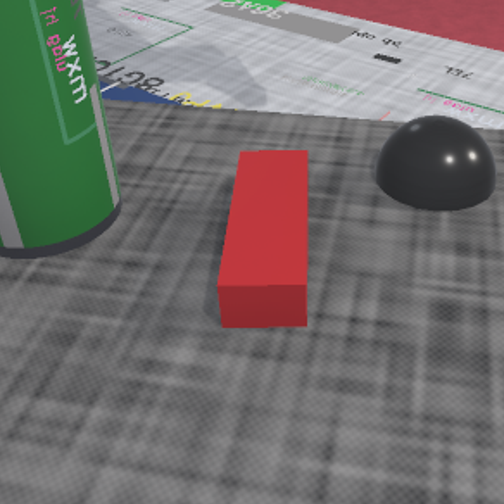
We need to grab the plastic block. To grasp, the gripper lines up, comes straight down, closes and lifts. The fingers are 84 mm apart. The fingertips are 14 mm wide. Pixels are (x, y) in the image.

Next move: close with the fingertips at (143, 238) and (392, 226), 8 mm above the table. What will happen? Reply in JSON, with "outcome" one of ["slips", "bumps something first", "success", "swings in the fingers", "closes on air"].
{"outcome": "success"}
